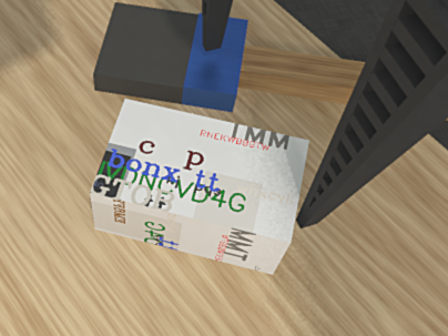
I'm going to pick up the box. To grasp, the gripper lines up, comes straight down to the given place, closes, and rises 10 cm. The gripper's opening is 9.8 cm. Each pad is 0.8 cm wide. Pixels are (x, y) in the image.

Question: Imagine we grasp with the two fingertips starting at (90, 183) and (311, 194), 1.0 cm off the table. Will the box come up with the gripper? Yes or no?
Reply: Yes
